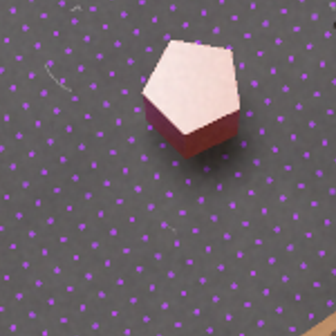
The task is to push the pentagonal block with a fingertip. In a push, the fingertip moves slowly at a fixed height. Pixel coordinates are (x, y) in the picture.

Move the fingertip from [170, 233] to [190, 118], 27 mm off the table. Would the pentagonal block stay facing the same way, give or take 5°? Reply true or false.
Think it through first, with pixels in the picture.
In the picture, it goes mostly up.
The center of mass is at [194, 99]. Projected to the push's height, it's at [194, 94].
The push's line passes through the center of mass.
Pushing up, through the center of mass, slides it with almost no turn.
Answer: true
